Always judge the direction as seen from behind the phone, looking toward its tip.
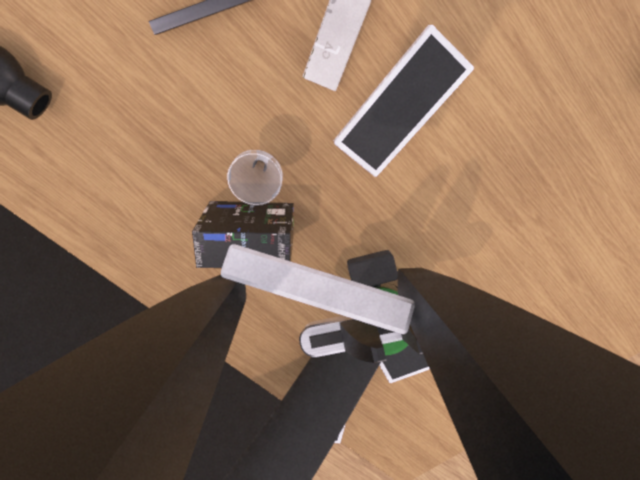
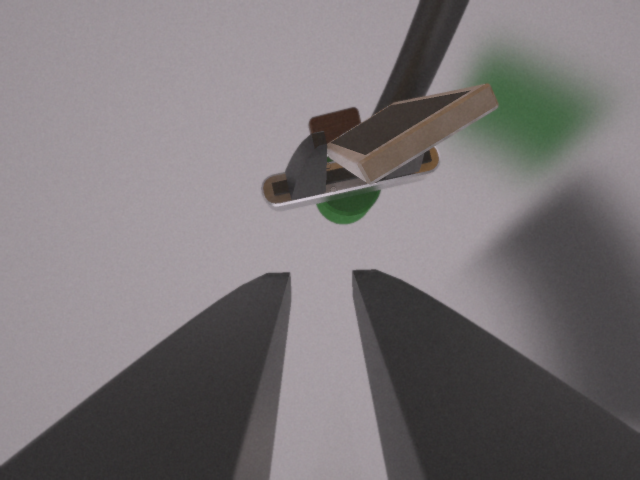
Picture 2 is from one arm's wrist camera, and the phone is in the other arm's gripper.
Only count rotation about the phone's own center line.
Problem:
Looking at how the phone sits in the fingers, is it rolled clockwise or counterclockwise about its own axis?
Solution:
Clockwise
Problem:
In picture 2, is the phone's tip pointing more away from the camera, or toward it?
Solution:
Toward
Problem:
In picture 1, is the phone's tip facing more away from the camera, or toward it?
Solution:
Away
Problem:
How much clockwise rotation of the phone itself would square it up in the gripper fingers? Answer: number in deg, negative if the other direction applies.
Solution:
-19.3
